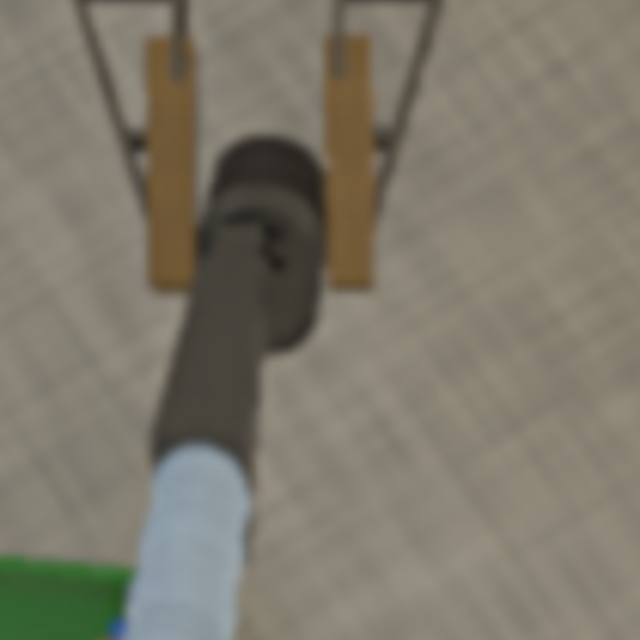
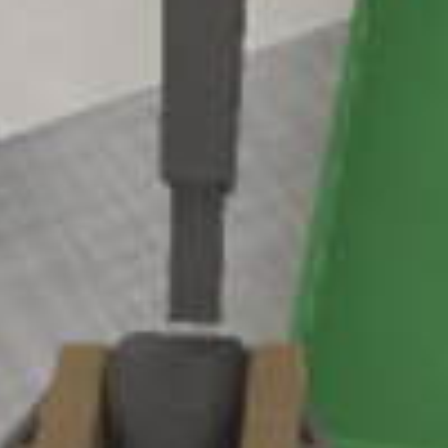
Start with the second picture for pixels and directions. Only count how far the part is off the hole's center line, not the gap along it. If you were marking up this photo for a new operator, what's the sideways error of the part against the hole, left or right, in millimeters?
Right, 3 mm
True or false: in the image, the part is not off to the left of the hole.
True
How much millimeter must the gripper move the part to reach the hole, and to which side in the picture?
3 mm to the left
